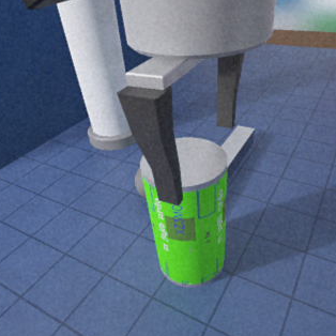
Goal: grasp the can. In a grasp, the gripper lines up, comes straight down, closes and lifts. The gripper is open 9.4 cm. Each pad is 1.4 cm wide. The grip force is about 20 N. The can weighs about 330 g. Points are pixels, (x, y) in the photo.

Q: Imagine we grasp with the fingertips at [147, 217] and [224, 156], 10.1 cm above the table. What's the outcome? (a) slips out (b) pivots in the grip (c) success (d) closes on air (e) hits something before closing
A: c
